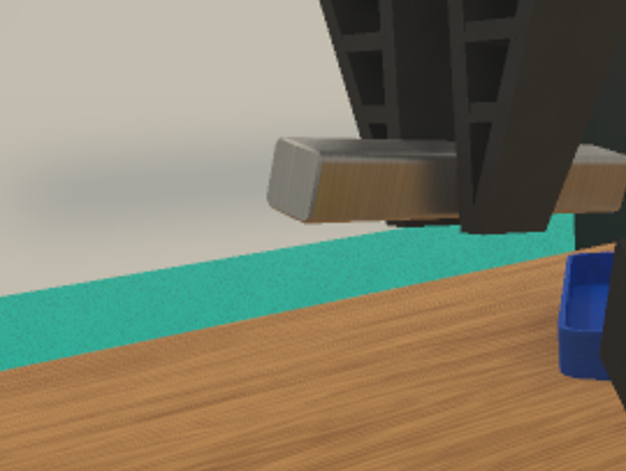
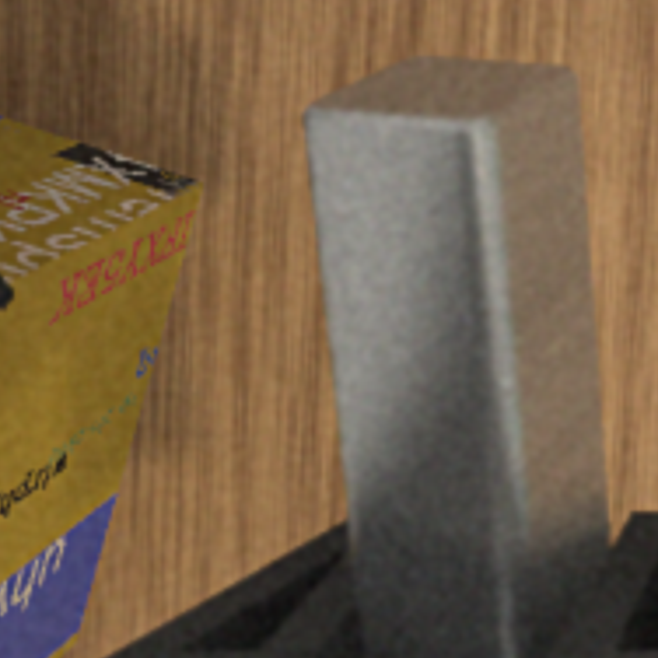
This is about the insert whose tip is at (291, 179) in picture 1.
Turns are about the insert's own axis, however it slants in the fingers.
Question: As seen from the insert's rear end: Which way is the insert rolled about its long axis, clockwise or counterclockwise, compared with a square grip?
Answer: counterclockwise
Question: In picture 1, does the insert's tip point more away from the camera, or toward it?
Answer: toward
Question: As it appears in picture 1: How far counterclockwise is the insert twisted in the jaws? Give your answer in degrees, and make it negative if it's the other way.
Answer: -14
